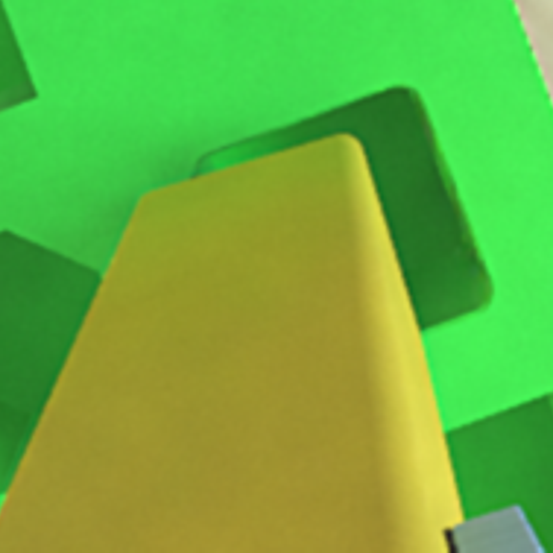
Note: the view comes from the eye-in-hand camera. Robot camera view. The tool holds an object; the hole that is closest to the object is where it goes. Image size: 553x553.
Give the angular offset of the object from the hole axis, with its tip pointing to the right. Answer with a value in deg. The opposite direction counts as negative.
1.5

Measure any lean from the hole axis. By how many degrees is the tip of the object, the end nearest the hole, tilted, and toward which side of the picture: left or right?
1.5° to the right

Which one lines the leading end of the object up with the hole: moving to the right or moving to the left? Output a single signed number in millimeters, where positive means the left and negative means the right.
-11.2

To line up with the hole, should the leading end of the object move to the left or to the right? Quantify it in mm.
right, 11.2 mm

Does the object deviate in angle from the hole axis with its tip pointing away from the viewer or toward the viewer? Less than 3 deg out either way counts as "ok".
ok

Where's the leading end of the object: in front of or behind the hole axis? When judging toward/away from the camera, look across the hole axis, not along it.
behind

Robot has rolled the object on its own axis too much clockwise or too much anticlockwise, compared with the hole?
clockwise

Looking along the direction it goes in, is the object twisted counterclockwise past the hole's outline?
No.
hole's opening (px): [342, 234]
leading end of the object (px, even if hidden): [278, 273]
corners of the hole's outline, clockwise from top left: [187, 164], [412, 79], [497, 304], [272, 388]
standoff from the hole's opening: 4.0 mm
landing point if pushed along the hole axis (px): [278, 266]
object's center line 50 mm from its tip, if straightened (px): [281, 397]
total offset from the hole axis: 11.9 mm
